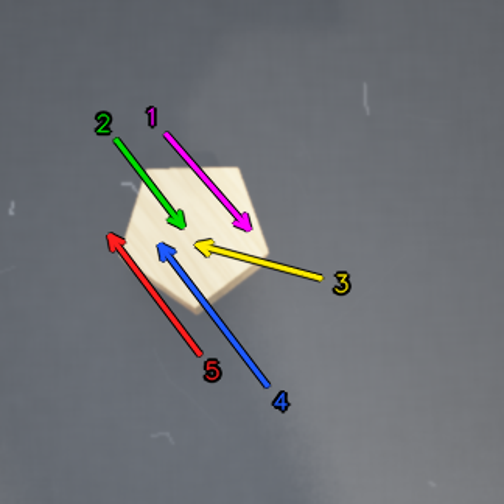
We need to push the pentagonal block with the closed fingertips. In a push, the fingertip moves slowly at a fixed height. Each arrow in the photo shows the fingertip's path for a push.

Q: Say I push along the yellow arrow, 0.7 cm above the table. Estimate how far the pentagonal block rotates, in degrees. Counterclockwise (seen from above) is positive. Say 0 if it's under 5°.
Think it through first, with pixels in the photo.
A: The push goes from (320, 278) to (197, 244).
In the photo, it goes mostly left.
The center of mass is at (194, 239).
The push's line passes through the center of mass.
Pushing left, through the center of mass, slides it with almost no turn.
Answer: 0
